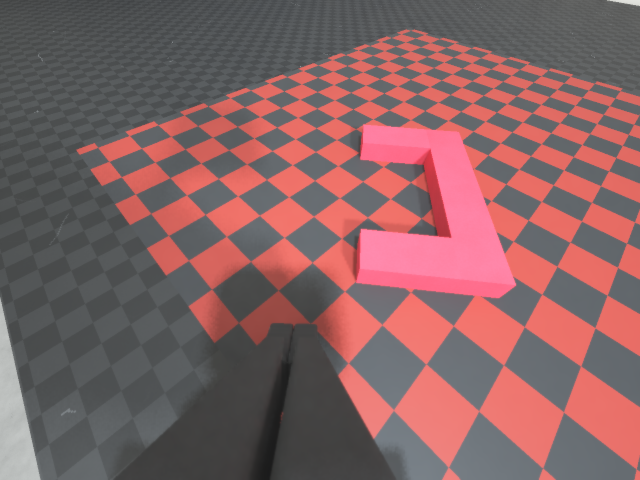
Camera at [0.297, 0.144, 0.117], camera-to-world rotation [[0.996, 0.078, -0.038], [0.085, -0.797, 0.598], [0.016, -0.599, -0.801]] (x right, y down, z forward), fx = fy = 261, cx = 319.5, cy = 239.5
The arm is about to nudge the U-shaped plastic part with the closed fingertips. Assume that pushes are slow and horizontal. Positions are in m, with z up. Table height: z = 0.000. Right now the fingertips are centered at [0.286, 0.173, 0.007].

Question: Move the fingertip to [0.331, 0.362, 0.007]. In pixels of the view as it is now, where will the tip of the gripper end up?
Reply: [380, 114]

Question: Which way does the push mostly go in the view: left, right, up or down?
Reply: up

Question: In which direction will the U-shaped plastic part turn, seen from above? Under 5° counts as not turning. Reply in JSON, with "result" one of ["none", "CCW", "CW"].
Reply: {"result": "CW"}
